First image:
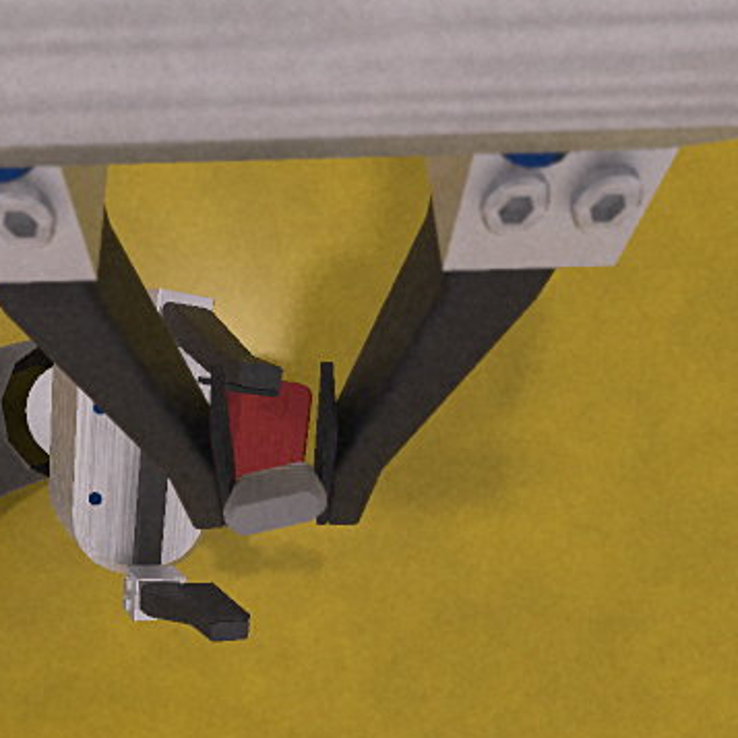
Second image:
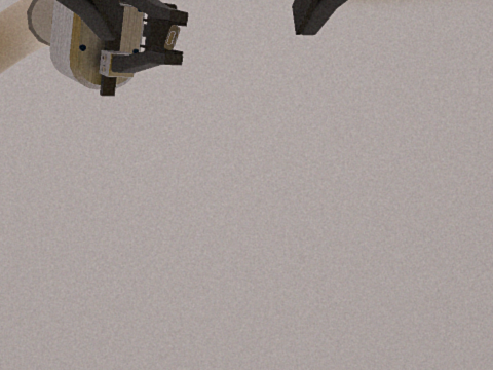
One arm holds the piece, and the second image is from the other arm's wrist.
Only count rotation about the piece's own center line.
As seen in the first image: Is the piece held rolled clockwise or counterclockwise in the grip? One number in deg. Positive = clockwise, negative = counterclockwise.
-11.3
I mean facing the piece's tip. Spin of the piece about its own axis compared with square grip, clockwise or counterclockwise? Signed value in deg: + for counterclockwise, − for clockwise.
-11.3
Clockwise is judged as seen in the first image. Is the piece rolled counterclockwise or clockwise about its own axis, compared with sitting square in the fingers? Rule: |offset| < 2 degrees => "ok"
counterclockwise
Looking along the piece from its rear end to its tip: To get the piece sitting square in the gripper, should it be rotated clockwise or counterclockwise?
clockwise
